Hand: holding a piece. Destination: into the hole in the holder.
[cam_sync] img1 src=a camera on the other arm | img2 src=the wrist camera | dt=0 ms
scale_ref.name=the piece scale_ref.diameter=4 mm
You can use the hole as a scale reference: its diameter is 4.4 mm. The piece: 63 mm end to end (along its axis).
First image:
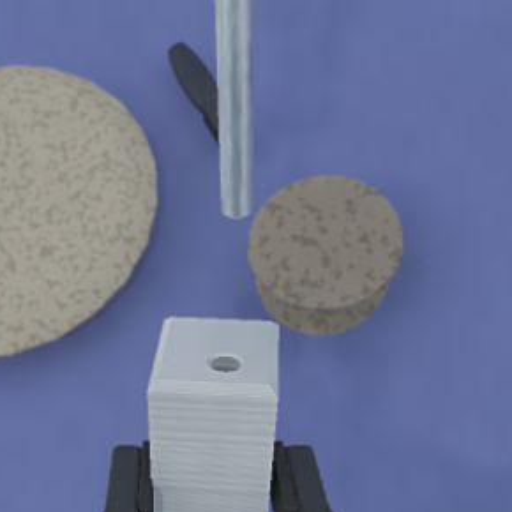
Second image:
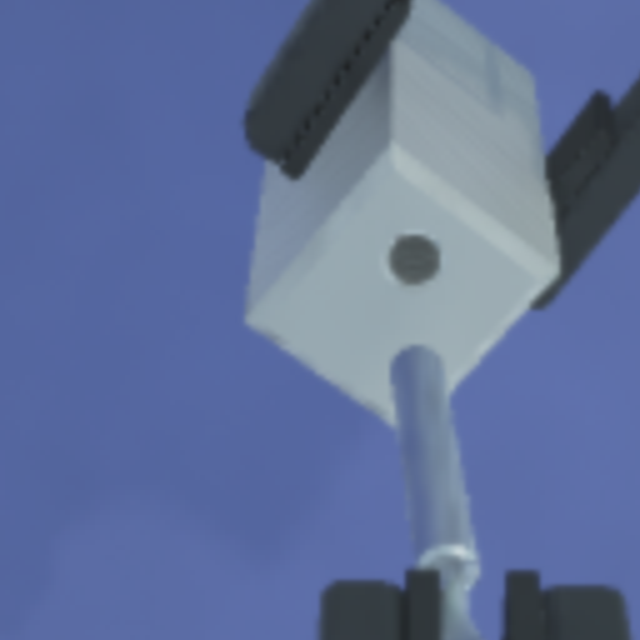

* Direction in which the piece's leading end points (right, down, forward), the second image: [-0.04, -0.57, 0.82]
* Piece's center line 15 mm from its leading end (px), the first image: (235, 79)
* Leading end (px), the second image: (416, 367)
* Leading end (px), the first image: (237, 213)
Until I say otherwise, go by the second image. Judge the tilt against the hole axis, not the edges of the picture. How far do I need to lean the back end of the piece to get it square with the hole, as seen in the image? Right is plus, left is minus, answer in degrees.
-4°
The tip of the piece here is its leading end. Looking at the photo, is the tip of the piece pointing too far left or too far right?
It's pointing too far left.
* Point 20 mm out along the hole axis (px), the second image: (415, 373)
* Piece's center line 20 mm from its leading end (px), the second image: (437, 507)
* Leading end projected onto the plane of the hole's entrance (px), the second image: (414, 244)
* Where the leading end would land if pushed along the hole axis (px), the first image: (231, 366)
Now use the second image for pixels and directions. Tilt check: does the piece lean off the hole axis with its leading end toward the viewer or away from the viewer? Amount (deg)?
0°
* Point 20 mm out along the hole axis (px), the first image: (230, 224)
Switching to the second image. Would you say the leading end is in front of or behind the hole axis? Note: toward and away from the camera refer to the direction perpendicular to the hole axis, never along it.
In front
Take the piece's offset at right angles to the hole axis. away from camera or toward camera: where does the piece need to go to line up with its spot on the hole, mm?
away from camera, 1.6 mm
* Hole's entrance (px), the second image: (414, 262)
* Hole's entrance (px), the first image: (225, 361)
